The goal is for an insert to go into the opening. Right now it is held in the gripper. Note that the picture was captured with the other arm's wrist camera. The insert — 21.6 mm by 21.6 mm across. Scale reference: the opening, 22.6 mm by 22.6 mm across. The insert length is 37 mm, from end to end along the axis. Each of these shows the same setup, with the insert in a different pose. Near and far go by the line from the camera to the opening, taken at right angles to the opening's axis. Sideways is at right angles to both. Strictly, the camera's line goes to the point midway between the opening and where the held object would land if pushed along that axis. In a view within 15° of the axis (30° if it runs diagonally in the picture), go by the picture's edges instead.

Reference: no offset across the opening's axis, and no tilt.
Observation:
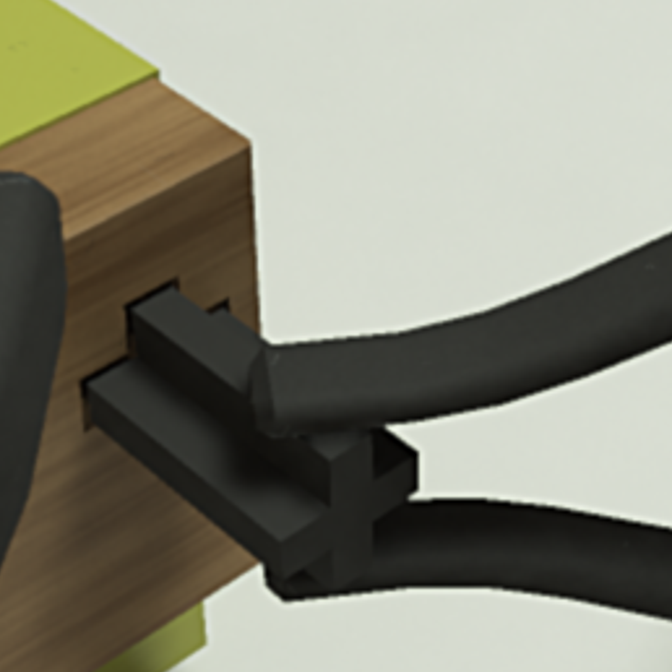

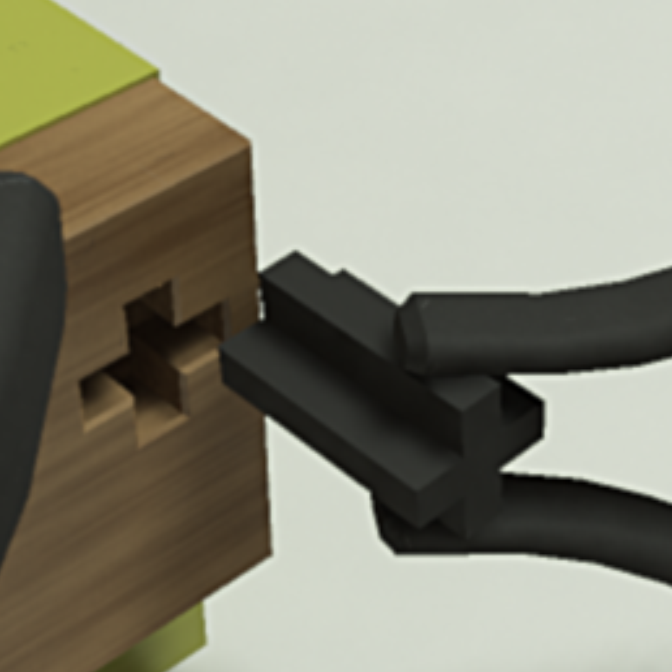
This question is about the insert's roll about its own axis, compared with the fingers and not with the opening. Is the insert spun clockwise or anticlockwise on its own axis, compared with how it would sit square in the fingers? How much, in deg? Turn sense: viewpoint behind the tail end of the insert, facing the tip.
Anticlockwise, 11.6 deg
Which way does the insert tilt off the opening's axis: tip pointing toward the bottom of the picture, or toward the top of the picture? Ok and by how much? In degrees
Down, 0.7 deg
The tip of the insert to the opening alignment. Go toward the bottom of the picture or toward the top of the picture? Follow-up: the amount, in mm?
Down, 14 mm
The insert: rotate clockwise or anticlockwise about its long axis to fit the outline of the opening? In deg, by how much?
Clockwise, 2.7 deg
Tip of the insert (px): x=283, y=324
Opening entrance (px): x=157, y=363
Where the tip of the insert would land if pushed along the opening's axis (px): x=266, y=312

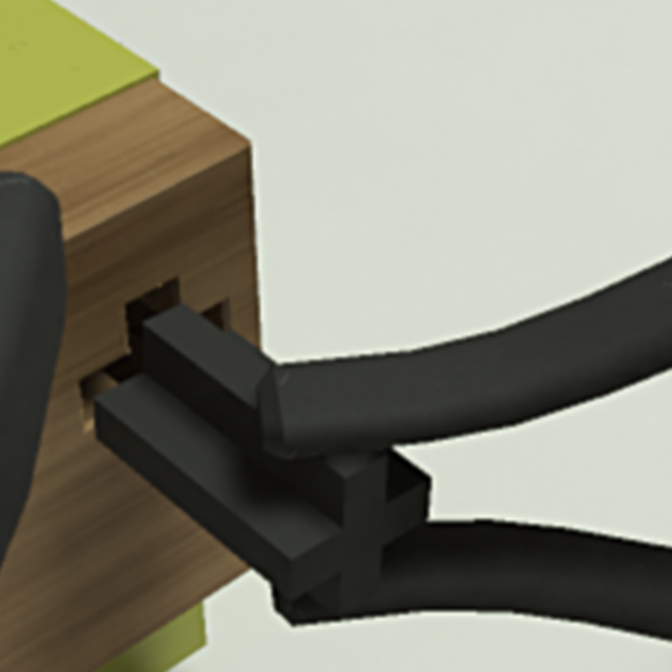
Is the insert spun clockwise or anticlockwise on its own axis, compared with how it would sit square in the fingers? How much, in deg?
Clockwise, 4.0 deg
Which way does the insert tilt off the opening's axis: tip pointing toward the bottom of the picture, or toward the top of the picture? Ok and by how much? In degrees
0.0 deg
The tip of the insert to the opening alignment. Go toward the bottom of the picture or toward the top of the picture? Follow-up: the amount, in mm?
Up, 1 mm
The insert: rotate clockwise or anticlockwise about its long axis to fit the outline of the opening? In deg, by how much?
Anticlockwise, 4.0 deg
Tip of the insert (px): x=164, y=382
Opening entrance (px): x=157, y=363
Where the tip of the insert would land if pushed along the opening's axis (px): x=141, y=364

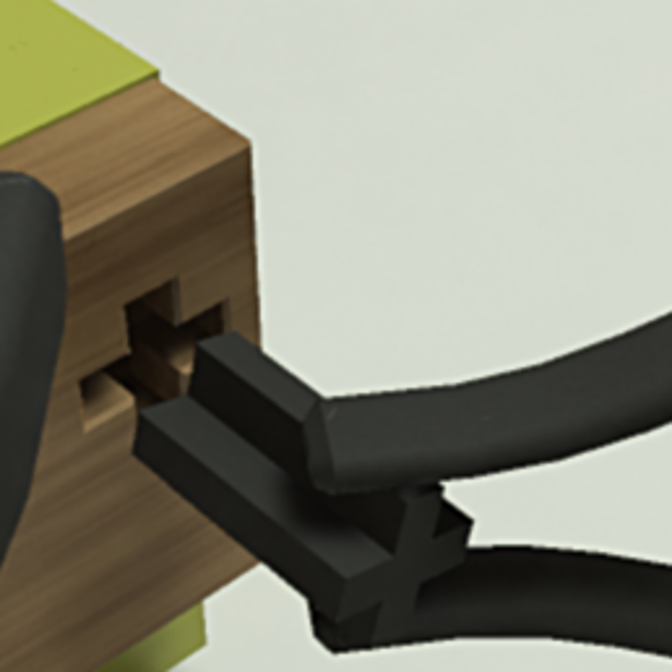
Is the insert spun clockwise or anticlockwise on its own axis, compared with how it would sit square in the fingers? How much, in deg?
Clockwise, 14.9 deg
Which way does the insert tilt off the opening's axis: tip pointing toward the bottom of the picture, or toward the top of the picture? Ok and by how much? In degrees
0.0 deg
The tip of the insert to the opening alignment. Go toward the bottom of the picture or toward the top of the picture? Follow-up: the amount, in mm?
Up, 1 mm
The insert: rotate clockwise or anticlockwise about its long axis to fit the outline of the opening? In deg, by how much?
Anticlockwise, 14.9 deg
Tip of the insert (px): x=201, y=409
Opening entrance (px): x=157, y=363
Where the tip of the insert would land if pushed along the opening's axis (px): x=160, y=376
